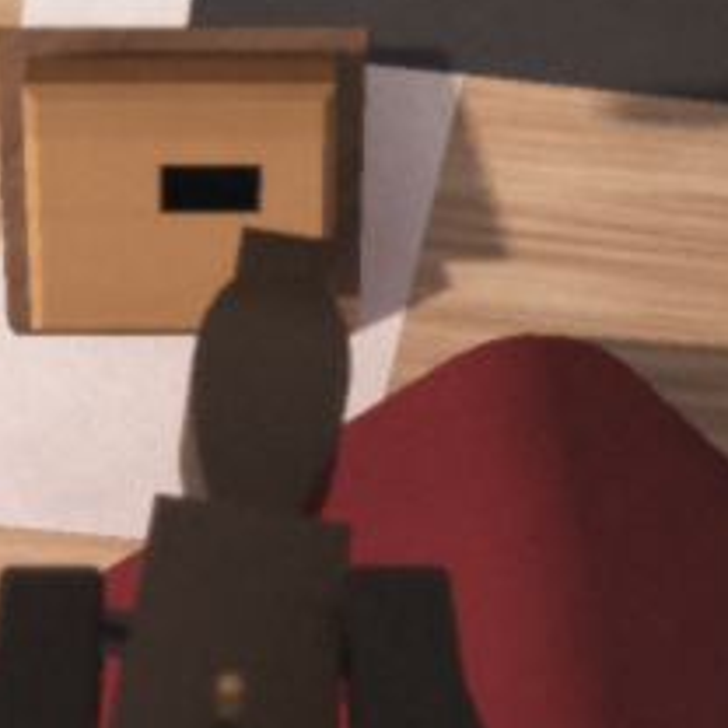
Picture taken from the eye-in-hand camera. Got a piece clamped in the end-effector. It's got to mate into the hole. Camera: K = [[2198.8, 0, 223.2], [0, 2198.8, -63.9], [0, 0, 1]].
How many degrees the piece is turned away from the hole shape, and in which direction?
7° clockwise
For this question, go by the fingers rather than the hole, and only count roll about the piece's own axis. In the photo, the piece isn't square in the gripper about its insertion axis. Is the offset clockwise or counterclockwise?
Clockwise
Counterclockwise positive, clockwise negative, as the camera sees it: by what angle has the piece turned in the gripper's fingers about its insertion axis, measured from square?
-7°
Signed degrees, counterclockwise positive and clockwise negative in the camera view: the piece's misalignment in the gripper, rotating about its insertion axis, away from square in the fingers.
-7°
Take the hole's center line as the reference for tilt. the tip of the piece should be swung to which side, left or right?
left
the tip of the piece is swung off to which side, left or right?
right
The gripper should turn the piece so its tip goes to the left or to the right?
So the tip goes to the left.
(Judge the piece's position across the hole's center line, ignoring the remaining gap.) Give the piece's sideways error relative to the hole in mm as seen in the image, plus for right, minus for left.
+6.1 mm
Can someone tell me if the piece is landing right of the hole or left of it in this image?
It's landing right of it.
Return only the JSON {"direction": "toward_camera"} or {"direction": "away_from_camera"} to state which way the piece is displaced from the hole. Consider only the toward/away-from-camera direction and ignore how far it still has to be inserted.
{"direction": "toward_camera"}
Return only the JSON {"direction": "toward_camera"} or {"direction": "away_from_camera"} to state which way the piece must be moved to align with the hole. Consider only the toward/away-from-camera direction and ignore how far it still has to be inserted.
{"direction": "away_from_camera"}
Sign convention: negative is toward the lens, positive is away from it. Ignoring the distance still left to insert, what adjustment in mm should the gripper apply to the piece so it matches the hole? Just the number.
0.9
